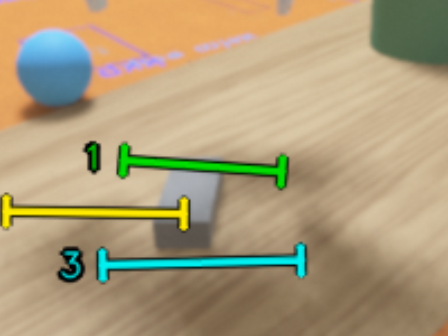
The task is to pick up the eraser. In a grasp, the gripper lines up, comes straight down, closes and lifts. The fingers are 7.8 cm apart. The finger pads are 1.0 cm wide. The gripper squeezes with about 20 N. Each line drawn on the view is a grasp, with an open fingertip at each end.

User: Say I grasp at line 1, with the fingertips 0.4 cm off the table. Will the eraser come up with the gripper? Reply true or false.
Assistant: false
